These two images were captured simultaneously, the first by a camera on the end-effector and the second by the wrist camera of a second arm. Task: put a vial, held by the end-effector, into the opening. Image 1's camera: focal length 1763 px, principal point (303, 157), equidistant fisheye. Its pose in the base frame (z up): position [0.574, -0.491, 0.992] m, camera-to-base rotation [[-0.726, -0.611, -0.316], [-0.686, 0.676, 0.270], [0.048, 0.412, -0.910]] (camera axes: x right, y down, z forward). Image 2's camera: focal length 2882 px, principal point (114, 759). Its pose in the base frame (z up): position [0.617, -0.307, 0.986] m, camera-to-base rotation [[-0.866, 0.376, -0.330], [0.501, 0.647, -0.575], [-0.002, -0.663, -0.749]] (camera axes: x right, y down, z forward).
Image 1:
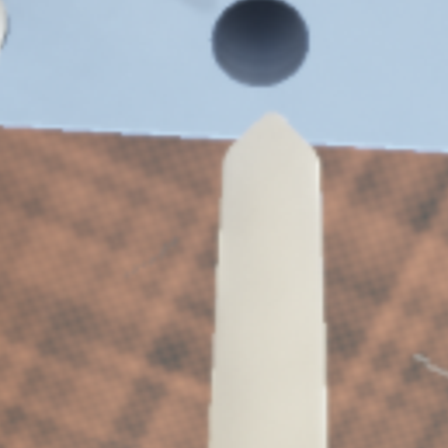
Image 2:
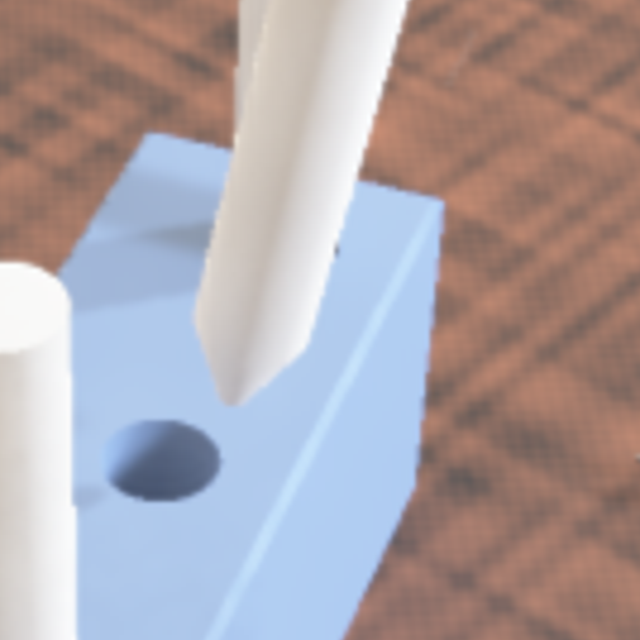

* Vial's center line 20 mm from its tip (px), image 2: (283, 202)
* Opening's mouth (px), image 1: (260, 41)
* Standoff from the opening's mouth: 7.2 mm
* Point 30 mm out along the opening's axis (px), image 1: (269, 172)
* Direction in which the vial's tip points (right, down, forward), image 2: [-0.15, 0.59, 0.80]
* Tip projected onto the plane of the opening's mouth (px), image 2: (229, 466)
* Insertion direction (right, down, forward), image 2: [0.00, 0.66, 0.75]

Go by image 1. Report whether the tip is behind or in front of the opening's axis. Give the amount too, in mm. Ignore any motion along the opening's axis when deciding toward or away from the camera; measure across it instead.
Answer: Behind, 5.4 mm

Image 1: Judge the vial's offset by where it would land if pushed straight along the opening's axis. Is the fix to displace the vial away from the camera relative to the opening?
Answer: No

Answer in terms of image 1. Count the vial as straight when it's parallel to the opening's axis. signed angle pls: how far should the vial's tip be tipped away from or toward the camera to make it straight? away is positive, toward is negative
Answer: +10°
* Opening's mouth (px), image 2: (160, 460)
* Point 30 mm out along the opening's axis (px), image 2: (164, 145)
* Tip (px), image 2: (232, 396)
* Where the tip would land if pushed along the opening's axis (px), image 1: (269, 92)
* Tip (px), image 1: (271, 122)
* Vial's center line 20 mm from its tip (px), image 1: (270, 251)

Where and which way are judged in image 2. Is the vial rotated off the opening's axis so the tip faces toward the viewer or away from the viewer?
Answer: Away

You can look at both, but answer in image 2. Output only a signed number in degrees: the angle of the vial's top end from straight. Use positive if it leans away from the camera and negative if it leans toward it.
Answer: -5
